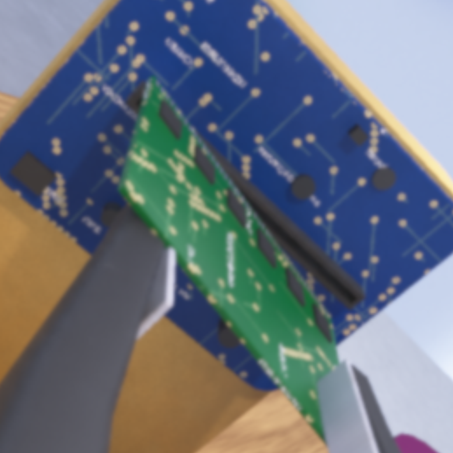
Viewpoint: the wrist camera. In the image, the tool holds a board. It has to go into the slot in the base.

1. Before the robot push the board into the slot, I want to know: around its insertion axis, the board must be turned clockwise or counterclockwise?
Counterclockwise
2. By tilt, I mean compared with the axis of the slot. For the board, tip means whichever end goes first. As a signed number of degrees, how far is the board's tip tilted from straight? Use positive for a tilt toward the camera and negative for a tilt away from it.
+2°
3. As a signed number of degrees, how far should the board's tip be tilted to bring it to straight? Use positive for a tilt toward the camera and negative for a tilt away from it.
-2°
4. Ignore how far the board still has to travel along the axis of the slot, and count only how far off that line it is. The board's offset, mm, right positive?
-1.8 mm
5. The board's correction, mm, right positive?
1.8 mm
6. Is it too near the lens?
Yes
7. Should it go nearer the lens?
No
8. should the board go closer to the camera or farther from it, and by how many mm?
farther from the camera, 4.1 mm
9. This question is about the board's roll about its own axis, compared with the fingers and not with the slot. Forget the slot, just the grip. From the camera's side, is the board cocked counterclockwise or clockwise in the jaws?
clockwise
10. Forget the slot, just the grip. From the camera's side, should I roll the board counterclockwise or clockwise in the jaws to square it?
counterclockwise
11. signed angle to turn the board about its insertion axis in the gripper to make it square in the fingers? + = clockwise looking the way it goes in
-12°
